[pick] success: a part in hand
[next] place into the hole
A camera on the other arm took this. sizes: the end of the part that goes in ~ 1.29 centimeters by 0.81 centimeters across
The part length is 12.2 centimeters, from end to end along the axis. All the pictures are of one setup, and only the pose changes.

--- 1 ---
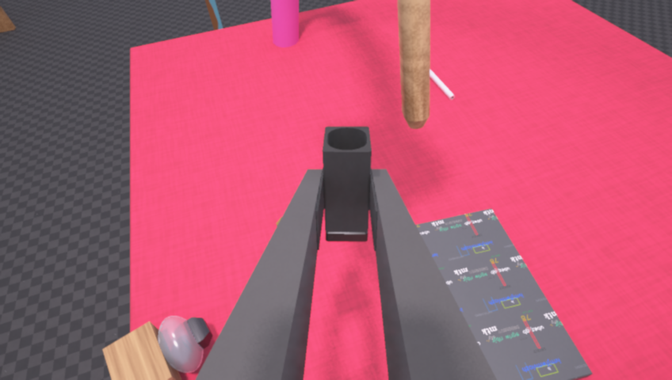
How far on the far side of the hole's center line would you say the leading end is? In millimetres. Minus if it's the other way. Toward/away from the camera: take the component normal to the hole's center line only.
-12
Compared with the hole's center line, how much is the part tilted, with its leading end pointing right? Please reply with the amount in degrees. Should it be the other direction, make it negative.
7

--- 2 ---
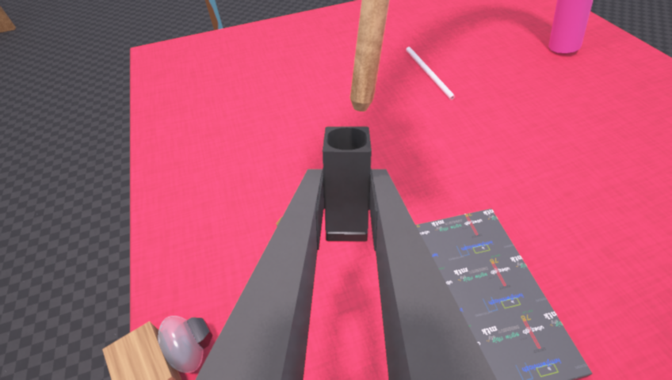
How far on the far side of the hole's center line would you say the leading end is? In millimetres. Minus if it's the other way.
0
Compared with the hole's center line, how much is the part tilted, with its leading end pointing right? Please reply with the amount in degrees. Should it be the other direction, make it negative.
-6

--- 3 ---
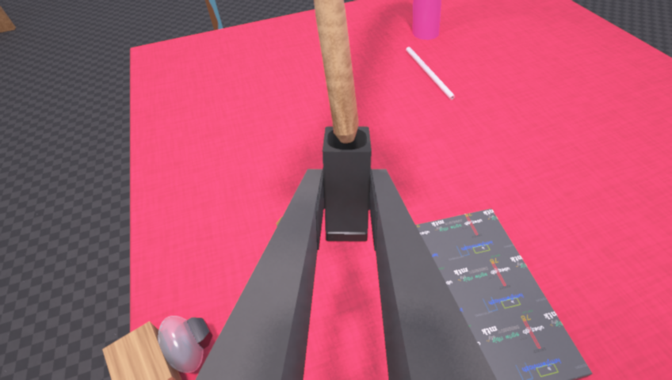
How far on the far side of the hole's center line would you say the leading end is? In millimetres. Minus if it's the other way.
-6
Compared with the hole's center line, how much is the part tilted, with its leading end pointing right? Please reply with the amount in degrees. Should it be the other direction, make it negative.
8

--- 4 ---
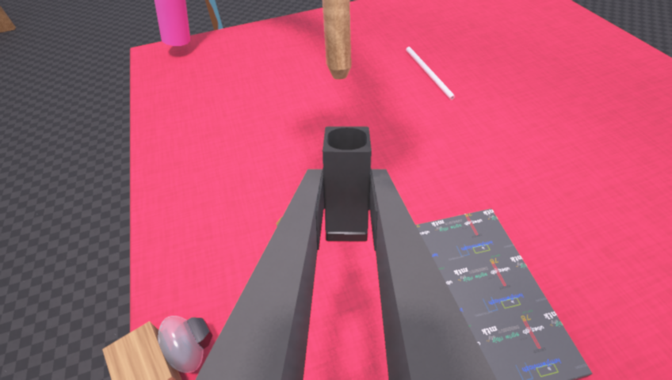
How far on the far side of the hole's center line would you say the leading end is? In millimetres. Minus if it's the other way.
4
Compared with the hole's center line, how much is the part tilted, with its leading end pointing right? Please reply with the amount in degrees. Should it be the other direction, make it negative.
2

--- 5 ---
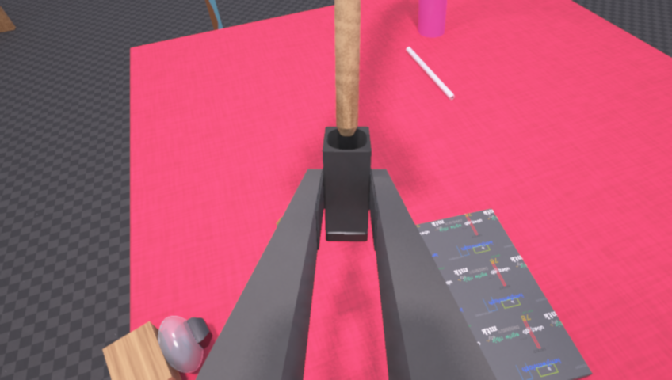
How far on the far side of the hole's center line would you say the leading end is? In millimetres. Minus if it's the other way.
0
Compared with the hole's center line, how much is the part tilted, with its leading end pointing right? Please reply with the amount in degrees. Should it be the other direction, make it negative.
0

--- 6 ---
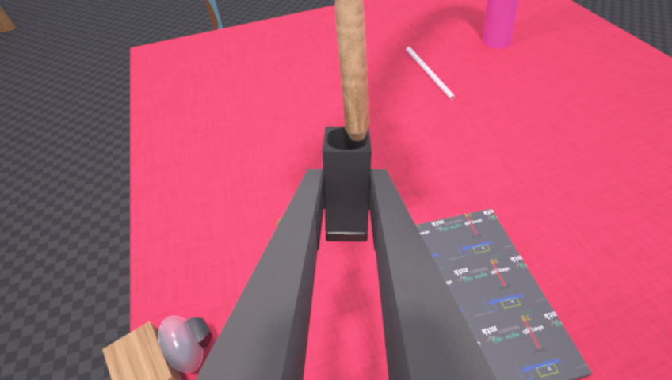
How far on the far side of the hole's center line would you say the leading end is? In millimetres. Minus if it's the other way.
-3
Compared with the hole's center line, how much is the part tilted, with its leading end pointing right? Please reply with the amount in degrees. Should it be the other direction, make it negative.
5
